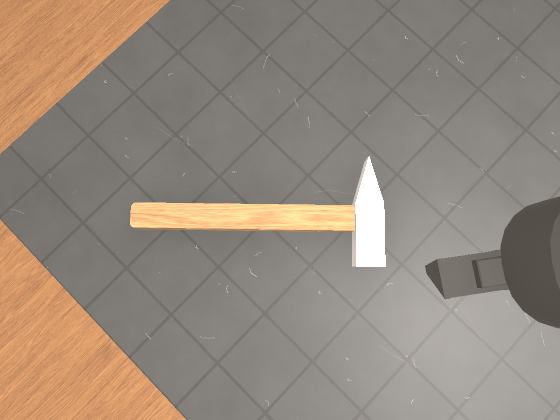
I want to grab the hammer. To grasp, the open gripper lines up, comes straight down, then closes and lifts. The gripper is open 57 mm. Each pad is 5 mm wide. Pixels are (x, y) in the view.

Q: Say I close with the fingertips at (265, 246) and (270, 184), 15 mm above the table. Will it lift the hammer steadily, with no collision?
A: No
